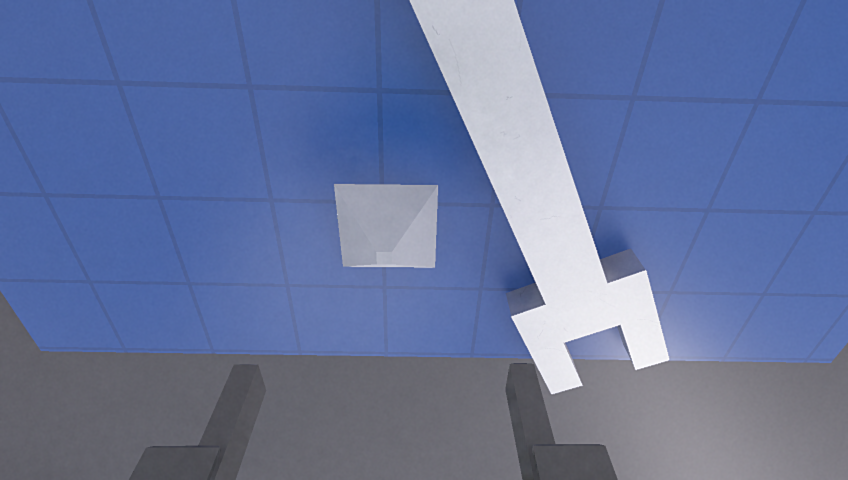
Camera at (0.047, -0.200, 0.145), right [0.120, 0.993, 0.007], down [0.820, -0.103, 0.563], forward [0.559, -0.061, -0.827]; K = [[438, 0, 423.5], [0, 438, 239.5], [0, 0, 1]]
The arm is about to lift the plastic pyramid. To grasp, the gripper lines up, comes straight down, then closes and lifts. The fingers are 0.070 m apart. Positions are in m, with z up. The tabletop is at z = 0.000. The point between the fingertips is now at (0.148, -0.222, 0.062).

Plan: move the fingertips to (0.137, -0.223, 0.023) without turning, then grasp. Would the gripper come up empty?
Yes.

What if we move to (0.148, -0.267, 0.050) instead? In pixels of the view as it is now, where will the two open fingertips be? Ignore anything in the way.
(139, 354) and (360, 354)

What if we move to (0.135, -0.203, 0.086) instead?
(295, 418) and (608, 416)

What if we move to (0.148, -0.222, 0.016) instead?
(299, 274) and (486, 274)

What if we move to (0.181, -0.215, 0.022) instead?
(336, 343) and (509, 343)

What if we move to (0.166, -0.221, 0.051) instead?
(294, 380) and (505, 380)

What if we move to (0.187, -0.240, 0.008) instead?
(289, 334) and (448, 333)
